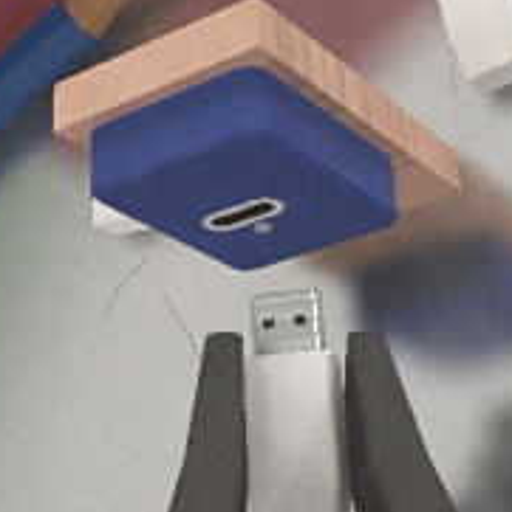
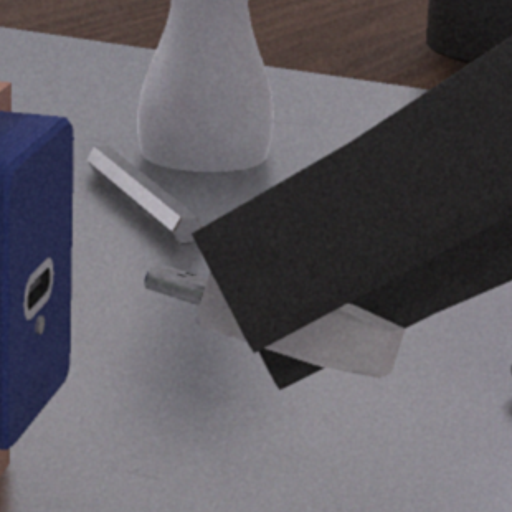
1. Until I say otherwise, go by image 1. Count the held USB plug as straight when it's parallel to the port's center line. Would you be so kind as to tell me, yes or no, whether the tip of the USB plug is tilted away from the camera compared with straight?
No

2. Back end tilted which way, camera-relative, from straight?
Away from the camera.

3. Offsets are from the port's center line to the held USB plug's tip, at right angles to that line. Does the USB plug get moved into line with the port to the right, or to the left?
left

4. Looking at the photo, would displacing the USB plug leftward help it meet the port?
Yes

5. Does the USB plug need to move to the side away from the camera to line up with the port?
Yes
